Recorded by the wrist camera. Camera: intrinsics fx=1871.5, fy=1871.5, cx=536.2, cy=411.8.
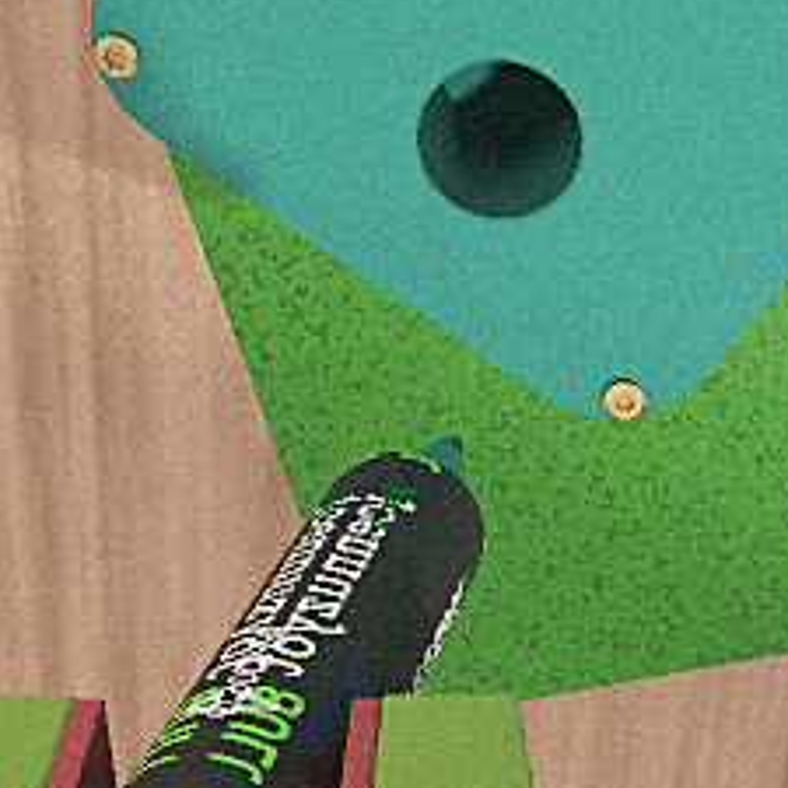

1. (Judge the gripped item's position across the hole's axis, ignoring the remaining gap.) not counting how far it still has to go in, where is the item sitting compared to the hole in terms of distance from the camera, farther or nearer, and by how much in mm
farther, 29.4 mm
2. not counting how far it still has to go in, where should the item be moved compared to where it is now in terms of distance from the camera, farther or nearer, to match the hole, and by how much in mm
nearer, 29.4 mm
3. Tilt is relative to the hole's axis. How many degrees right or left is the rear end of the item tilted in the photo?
9° left.
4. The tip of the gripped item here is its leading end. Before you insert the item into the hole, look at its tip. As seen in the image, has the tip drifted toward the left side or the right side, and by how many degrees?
The right side, 9 degrees
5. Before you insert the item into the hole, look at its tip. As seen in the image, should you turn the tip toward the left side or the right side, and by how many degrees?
The left side, 9 degrees
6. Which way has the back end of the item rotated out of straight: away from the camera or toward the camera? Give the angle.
Toward the camera, 3°
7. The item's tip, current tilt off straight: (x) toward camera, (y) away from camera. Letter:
y
